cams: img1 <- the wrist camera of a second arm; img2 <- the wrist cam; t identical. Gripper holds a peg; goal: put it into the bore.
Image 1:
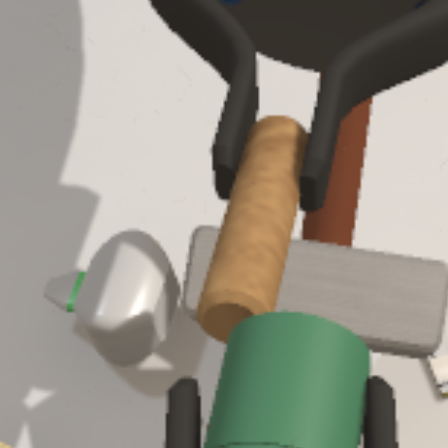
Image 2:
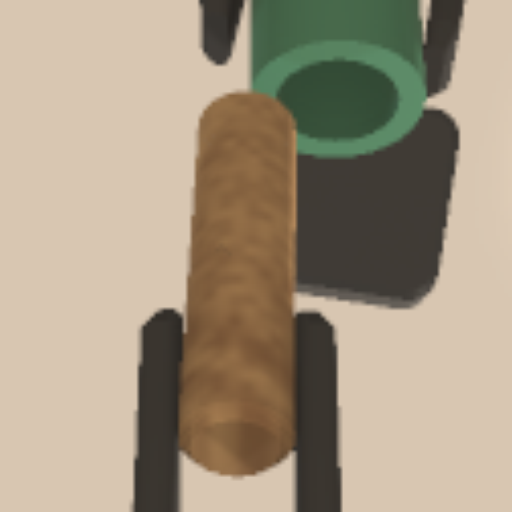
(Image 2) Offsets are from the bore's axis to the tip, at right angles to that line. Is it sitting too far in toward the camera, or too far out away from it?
Too far in toward the camera
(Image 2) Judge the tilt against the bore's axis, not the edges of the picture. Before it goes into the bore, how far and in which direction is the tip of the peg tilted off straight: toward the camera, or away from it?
11° away from the camera
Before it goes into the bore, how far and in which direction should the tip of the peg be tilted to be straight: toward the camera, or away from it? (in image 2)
11° toward the camera
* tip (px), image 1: (232,324)
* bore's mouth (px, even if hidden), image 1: (299,354)
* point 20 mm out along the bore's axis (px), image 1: (324,219)
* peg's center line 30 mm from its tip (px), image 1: (272,171)
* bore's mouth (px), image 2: (337,102)
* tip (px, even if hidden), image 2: (247,123)
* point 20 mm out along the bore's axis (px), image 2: (340,282)
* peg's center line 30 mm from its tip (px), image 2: (238,372)
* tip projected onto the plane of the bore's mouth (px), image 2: (247,95)
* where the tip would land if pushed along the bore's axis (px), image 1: (226,347)
